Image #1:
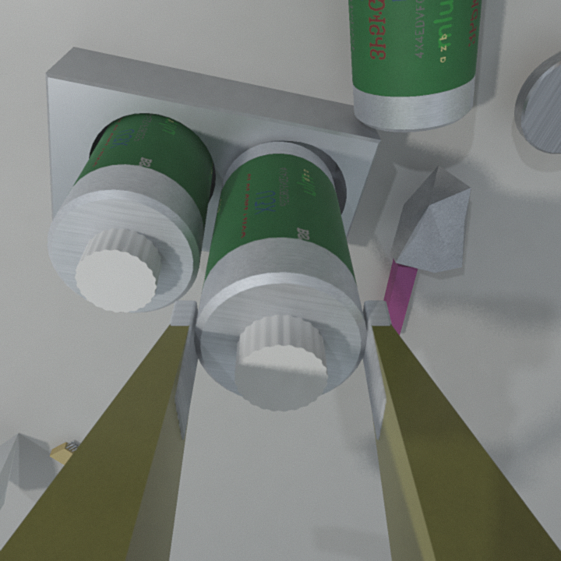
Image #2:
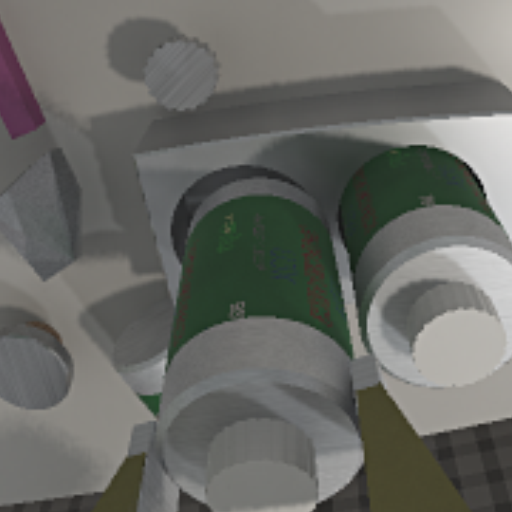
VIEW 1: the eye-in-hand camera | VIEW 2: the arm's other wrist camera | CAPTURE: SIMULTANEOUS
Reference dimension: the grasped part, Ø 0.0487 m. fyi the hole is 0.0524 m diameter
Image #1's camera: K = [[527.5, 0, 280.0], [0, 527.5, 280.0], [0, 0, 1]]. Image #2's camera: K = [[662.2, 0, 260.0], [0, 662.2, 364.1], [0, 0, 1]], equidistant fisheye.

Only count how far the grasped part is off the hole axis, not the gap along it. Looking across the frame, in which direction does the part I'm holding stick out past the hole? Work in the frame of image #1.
To the left.
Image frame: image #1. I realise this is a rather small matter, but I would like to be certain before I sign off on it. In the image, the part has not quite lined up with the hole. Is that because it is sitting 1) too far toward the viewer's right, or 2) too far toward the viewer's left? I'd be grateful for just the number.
2
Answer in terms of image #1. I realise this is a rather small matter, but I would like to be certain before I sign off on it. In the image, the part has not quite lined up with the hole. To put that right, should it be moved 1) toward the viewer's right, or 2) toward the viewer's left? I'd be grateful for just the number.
1
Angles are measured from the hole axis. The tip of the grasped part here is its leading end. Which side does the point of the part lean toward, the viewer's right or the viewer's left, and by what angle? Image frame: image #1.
The viewer's right, 2°
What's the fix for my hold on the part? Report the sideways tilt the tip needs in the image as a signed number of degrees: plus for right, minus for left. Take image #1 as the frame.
-2°
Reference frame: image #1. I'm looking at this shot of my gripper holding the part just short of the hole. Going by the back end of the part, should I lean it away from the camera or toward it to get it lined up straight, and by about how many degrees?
Away from the camera, 3°
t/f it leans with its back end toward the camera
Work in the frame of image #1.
true
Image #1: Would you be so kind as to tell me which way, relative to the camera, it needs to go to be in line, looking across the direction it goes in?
Away from the camera
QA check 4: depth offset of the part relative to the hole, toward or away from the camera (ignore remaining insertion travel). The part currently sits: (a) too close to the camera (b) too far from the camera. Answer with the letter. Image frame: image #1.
a
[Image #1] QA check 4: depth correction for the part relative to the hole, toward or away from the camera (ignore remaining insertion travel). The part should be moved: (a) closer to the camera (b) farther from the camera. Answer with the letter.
b
